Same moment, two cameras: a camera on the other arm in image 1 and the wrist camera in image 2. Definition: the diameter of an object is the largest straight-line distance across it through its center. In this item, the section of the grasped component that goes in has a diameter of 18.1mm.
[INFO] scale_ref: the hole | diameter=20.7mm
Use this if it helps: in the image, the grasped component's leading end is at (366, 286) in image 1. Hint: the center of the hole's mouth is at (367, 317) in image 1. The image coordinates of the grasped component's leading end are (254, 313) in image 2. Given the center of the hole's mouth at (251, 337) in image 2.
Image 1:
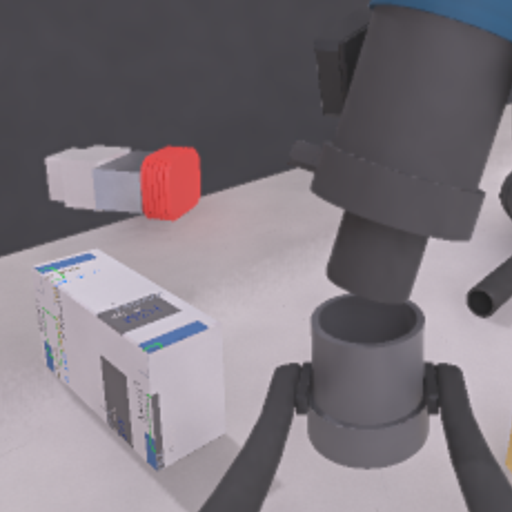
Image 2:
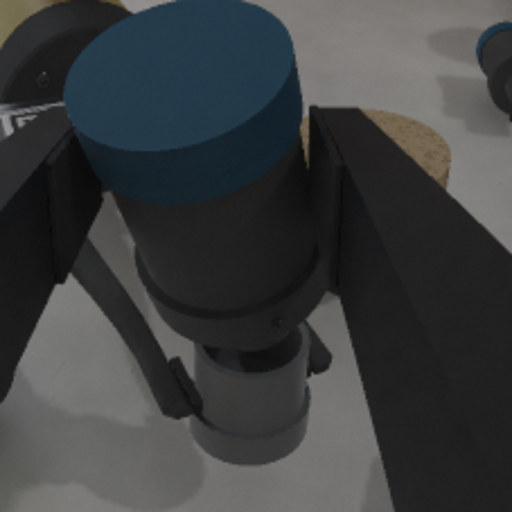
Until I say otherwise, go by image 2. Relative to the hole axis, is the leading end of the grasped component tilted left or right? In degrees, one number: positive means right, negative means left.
11

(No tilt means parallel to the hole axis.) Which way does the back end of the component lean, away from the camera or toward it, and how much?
Toward the camera, 17 degrees.

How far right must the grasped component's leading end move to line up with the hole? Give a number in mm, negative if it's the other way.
-0.3
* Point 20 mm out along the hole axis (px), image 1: (367, 227)
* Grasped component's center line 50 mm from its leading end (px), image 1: (441, 50)
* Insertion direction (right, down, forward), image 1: [0.00, 0.96, 0.28]
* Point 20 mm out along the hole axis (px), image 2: (254, 261)
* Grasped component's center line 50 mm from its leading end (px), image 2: (198, 137)
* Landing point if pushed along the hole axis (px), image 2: (253, 338)
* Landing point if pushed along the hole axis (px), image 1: (366, 316)

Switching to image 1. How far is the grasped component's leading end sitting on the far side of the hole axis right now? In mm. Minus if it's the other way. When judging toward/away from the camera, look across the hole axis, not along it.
0.3
